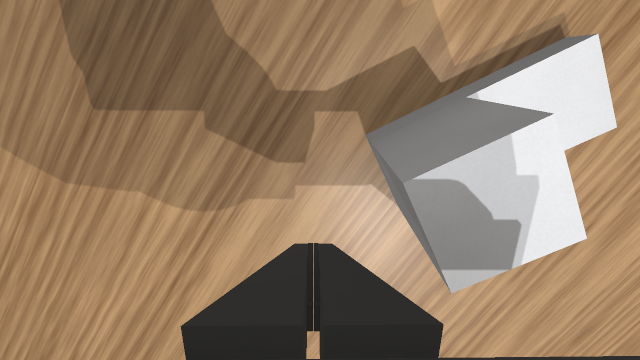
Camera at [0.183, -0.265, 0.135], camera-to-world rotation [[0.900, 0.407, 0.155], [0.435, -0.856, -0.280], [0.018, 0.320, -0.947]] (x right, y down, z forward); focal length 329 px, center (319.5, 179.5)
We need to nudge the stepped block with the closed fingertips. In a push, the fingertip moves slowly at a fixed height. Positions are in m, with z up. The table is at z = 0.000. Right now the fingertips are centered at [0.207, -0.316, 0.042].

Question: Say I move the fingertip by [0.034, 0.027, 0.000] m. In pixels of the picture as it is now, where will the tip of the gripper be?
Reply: [446, 225]

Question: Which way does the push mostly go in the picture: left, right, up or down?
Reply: right

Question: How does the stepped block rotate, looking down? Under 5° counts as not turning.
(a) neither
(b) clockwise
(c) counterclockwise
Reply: c
